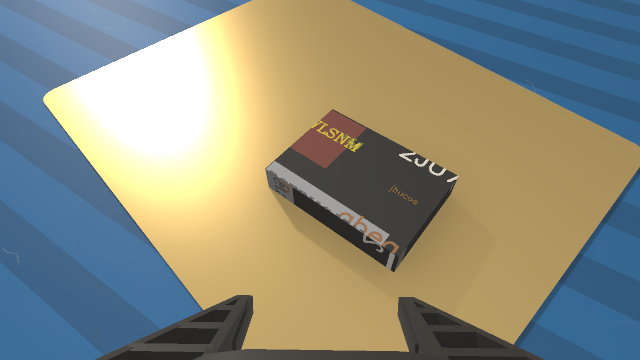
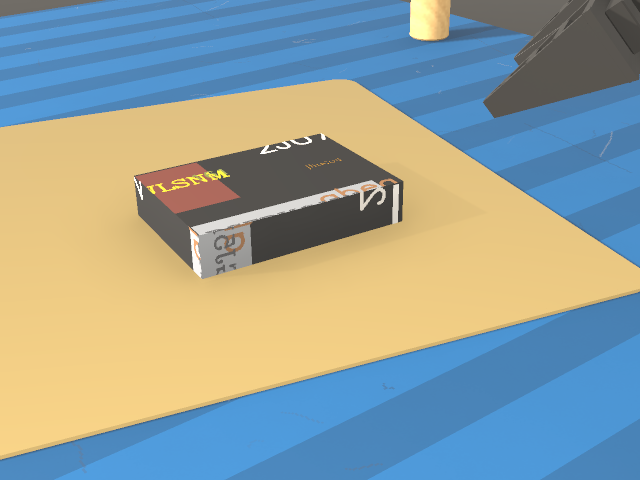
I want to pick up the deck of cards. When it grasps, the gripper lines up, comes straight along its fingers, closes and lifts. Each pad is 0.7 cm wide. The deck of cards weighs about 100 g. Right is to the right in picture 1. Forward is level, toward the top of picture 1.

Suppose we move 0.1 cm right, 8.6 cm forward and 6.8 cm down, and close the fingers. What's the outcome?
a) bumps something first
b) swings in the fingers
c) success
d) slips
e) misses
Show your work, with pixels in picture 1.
Open fingertips: (285, 202) and (364, 202)
Their height above the table: 1.1 cm
Way in: a finger hits the deck of cards at (373, 216).
Answer: a
